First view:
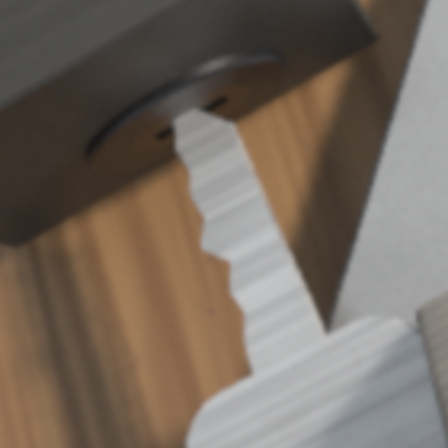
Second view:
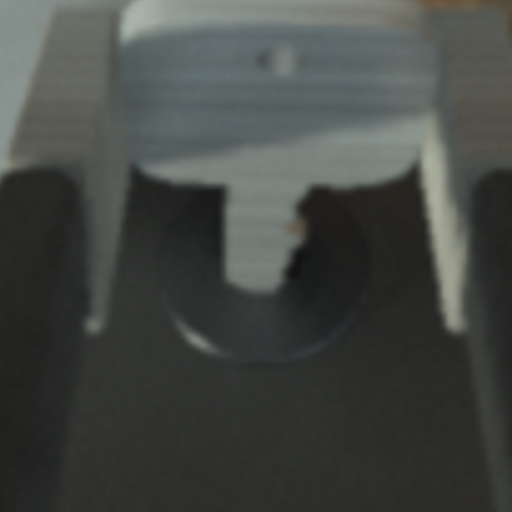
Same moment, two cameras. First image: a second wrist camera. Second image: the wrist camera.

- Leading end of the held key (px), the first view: (187, 116)
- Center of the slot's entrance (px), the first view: (191, 117)
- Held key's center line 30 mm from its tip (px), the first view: (306, 396)
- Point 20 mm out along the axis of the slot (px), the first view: (274, 293)
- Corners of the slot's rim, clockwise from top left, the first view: (152, 136), (223, 95), (229, 100), (160, 140)
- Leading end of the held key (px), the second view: (261, 281)
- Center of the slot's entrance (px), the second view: (263, 264)
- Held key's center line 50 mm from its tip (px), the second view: (281, 24)
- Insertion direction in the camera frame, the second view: [0.00, 0.51, 0.86]
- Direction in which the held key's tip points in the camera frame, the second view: [-0.04, 0.51, 0.86]
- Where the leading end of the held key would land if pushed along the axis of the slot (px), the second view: (261, 282)
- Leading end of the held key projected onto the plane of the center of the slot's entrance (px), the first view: (186, 114)
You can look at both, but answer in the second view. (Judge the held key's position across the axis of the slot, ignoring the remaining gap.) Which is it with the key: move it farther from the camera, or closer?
Move it farther from the camera, 2.2 mm.
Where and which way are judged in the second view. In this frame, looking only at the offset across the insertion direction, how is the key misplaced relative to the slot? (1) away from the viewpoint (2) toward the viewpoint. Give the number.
2
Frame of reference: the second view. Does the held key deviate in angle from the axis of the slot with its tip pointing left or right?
Left
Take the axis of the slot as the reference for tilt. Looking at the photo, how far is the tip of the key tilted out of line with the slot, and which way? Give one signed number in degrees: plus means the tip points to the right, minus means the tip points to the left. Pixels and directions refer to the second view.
-2.3°
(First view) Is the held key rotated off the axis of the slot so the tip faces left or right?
Right
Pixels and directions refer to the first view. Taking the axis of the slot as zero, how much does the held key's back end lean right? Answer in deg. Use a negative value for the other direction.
-2.3
